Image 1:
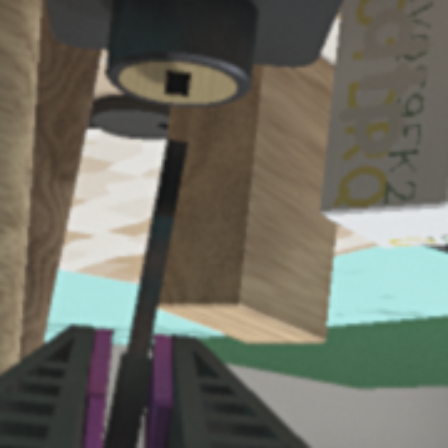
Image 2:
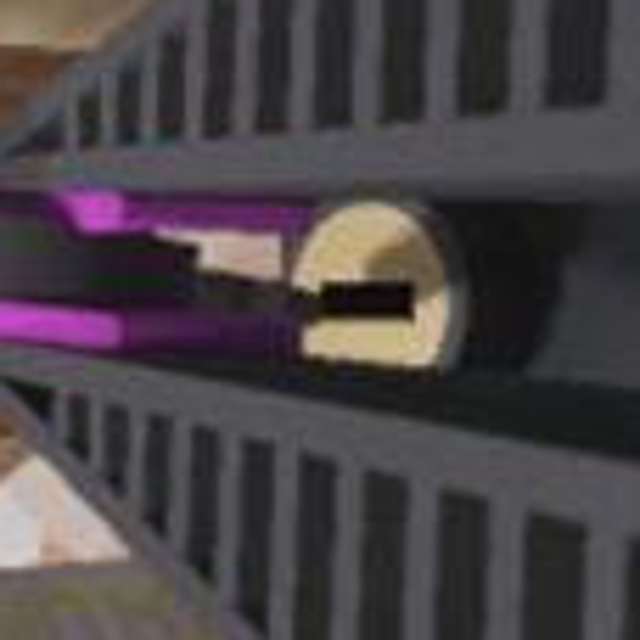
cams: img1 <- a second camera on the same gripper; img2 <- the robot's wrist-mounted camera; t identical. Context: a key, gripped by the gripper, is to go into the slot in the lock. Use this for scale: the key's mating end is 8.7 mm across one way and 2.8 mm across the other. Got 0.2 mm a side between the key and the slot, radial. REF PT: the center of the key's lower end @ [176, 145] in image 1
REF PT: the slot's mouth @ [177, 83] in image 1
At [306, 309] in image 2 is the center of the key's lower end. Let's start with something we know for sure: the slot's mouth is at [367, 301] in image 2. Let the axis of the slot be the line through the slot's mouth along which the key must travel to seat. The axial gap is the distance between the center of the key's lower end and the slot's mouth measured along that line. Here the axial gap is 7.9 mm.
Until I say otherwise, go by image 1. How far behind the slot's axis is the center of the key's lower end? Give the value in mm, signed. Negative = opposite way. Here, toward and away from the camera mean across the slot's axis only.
-1
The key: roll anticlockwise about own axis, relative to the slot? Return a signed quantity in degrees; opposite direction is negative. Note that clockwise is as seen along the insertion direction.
-1
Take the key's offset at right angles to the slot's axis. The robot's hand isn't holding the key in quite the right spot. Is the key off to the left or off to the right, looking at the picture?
It's off to the right.
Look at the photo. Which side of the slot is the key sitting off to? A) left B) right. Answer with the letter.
B
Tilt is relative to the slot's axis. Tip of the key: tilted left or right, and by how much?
Right by 4°
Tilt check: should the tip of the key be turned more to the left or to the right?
left
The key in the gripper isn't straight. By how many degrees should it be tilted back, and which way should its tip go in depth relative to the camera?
13°, tip toward the camera
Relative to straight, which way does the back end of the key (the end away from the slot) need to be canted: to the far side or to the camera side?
Far side
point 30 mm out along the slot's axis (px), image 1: [153, 323]
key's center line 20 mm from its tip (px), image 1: [148, 294]
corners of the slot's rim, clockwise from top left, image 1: [166, 69], [192, 71], [188, 96], [163, 94]
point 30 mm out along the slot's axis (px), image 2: [91, 299]
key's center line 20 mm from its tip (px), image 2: [172, 287]
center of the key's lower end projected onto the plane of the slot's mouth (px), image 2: [373, 310]
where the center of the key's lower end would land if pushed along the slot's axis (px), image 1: [182, 82]
